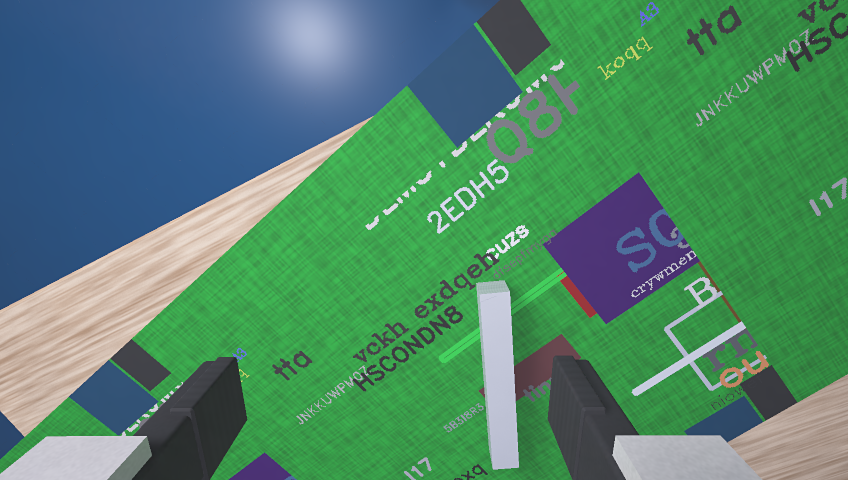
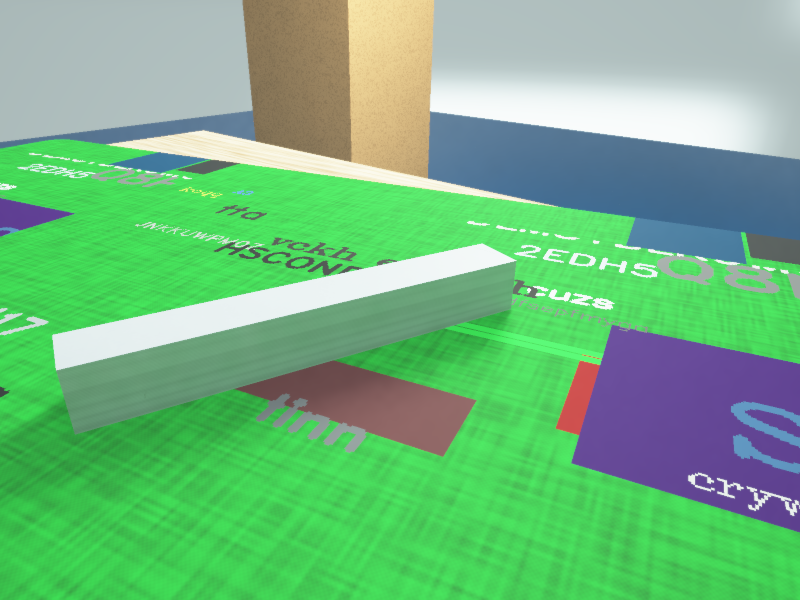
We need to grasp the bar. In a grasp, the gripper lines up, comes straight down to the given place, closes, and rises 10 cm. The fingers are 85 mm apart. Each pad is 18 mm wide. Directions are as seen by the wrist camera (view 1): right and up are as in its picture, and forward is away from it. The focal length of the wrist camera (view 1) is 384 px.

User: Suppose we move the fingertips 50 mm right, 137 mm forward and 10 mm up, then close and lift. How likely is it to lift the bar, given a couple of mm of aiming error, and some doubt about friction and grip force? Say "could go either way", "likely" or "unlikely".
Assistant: likely
